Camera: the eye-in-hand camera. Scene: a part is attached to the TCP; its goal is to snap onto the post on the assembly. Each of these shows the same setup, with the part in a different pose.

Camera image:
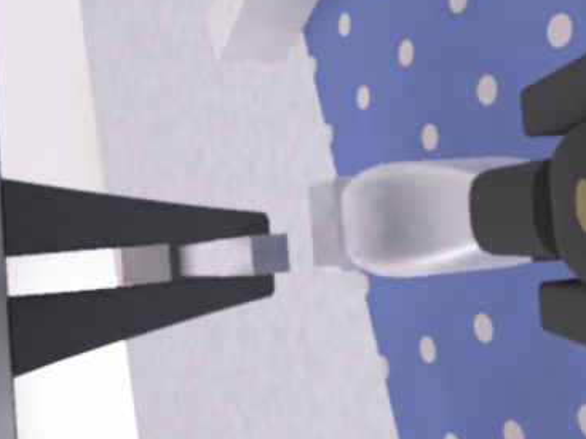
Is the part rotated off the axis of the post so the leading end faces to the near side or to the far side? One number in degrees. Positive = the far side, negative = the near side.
-1

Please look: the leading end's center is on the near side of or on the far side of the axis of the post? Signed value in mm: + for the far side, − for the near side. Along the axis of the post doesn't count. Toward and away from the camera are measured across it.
3.1

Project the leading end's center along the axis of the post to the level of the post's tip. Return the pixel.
(283, 233)

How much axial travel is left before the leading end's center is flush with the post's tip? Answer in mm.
30.2 mm

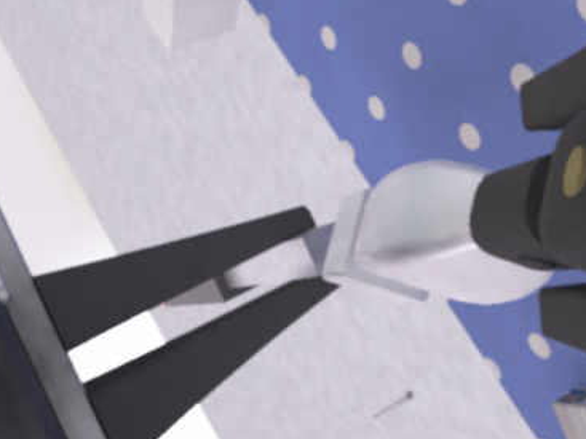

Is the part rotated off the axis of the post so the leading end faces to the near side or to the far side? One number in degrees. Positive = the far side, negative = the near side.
1

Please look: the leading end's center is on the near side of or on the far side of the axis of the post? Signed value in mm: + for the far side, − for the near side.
-0.5

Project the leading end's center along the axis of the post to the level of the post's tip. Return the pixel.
(327, 257)

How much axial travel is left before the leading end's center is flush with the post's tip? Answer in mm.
18.0 mm

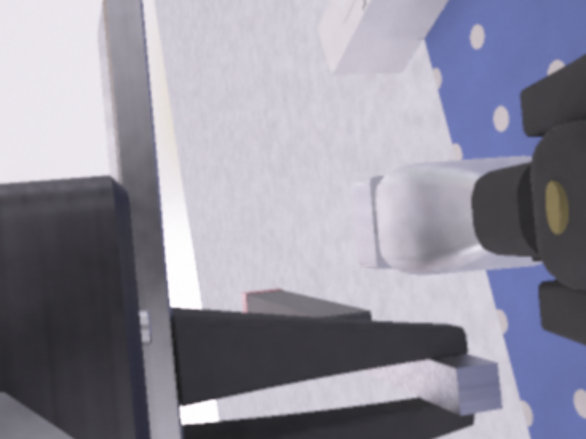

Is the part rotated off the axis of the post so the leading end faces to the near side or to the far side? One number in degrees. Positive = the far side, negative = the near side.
3

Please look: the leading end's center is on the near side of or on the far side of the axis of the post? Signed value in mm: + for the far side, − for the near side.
-18.4

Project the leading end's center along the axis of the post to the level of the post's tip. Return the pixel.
(394, 221)

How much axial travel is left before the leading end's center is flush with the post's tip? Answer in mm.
0.5 mm
